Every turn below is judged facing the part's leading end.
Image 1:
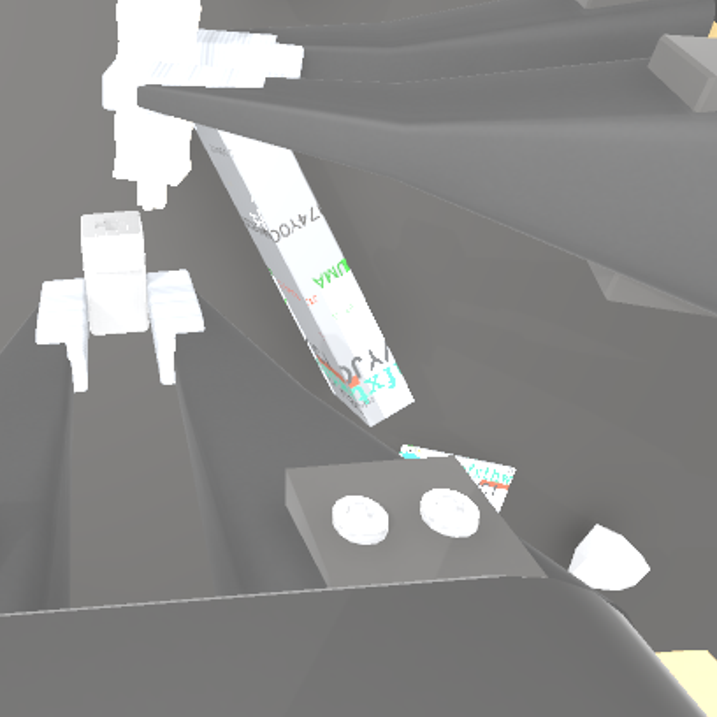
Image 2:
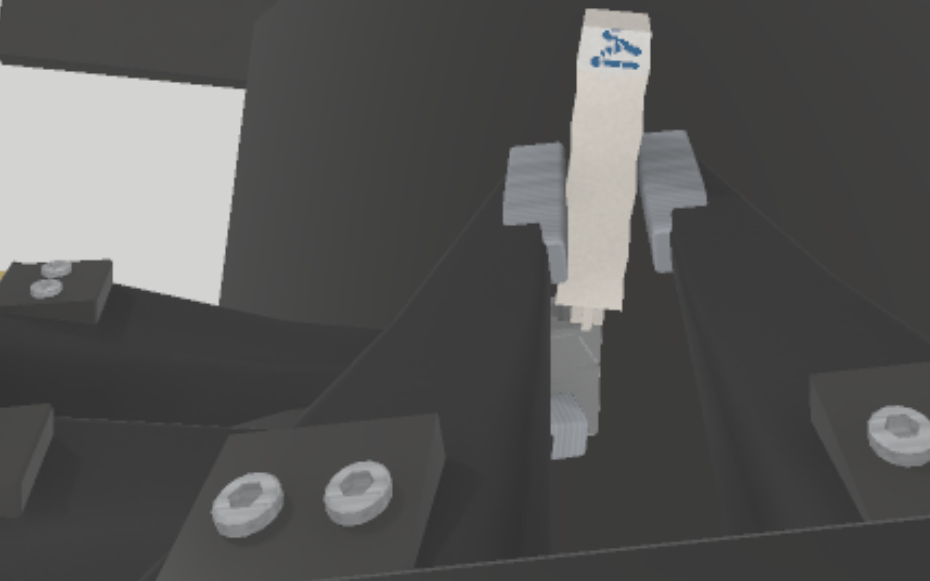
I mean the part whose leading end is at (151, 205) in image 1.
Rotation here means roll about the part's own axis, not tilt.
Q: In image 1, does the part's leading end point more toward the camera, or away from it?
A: away
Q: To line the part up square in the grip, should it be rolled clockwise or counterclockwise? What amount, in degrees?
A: clockwise, 3.6°
